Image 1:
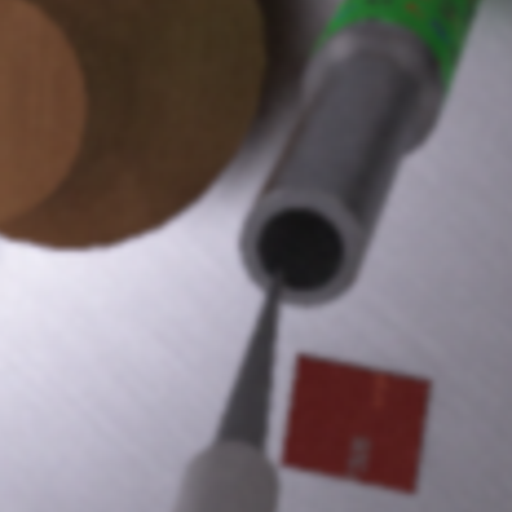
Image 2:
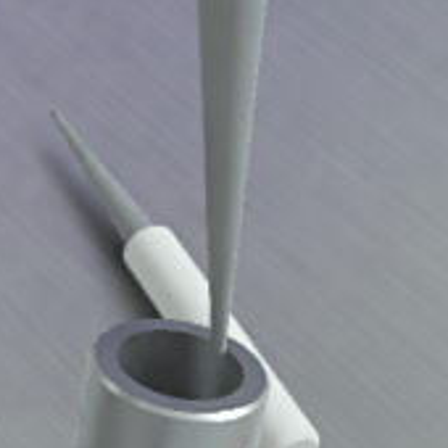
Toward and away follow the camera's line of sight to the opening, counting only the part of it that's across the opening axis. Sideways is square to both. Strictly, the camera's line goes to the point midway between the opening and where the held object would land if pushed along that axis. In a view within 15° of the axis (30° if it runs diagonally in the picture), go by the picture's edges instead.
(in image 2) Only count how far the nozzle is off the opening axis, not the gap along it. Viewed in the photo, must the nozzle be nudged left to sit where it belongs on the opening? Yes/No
Yes
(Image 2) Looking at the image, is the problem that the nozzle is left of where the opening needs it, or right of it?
It's right of it.
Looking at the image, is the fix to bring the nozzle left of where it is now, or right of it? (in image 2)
The fix is to bring it left.
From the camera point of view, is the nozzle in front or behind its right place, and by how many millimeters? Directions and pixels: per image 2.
Behind, 3.0 mm
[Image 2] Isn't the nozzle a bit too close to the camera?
No
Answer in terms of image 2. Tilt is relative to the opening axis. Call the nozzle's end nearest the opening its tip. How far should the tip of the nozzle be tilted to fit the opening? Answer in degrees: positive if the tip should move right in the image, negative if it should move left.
-8°
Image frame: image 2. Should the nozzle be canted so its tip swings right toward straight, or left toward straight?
Left
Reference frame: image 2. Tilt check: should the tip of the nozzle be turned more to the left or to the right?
left
